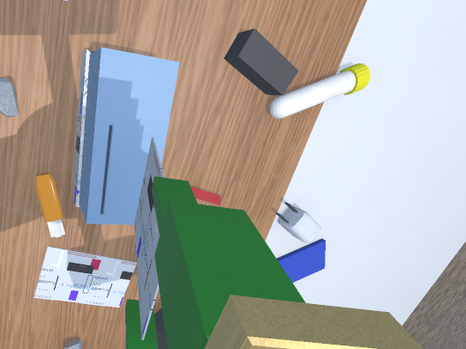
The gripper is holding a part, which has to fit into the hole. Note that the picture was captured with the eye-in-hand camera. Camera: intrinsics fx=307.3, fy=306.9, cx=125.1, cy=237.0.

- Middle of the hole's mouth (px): x=106, y=172
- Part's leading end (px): x=143, y=184
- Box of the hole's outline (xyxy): [100, 126, 112, 213]
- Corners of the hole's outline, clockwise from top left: x=109, y=126, x=112, y=127, x=103, y=213, x=100, y=213
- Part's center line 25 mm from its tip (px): x=145, y=205
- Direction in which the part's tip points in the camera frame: [-0.01, -0.57, 0.82]
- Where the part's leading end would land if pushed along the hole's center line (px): x=133, y=175
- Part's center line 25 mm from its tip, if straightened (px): x=158, y=197
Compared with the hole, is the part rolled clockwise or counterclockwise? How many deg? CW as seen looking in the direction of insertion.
0°
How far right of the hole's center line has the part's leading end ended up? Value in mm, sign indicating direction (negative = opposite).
17.2
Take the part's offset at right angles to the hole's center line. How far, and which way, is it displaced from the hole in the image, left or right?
17.2 mm right
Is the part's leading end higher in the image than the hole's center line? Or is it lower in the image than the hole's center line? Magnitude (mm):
2.8 mm lower
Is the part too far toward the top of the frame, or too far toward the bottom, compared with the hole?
Too far toward the bottom
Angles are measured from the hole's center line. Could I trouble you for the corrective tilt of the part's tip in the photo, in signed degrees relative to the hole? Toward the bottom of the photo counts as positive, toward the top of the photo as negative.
+9°
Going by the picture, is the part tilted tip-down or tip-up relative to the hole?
tip-up
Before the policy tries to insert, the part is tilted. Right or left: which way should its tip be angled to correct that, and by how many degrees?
Left, 14 degrees
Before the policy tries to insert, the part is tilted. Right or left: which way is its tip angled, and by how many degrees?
Right, 14 degrees
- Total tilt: 17°
